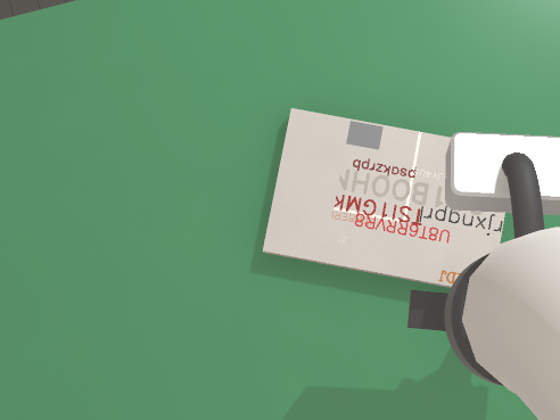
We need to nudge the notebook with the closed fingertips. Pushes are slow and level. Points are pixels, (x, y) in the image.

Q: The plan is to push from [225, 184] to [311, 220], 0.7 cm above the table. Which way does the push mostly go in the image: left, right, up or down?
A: right

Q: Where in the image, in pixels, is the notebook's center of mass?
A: [389, 201]

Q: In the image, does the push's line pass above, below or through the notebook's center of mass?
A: Below it

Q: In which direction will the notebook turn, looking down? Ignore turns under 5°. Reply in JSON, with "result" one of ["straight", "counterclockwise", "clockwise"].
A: {"result": "counterclockwise"}
